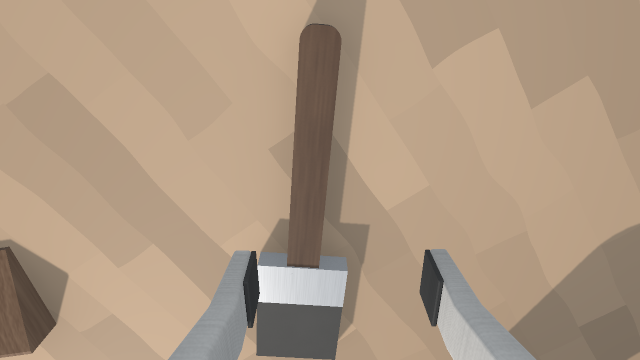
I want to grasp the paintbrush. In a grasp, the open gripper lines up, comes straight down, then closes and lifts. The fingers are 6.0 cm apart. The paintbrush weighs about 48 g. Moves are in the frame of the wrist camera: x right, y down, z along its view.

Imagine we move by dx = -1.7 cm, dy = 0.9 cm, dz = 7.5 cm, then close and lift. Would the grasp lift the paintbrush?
Yes

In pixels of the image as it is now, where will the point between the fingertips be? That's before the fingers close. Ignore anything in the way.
[302, 256]
